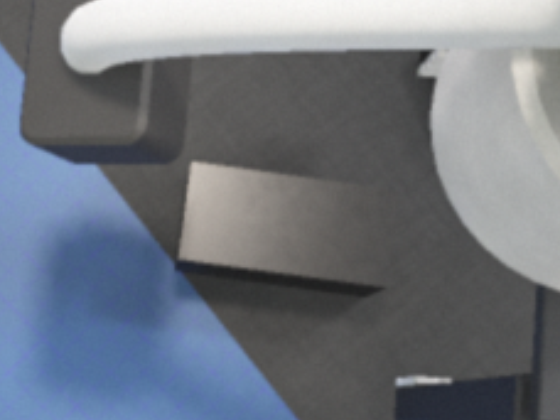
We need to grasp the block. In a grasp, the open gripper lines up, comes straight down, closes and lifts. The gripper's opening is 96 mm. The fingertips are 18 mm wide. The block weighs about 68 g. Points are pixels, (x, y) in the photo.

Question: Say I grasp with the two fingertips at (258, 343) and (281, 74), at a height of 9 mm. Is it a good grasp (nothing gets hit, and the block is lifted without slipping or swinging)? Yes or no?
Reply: Yes
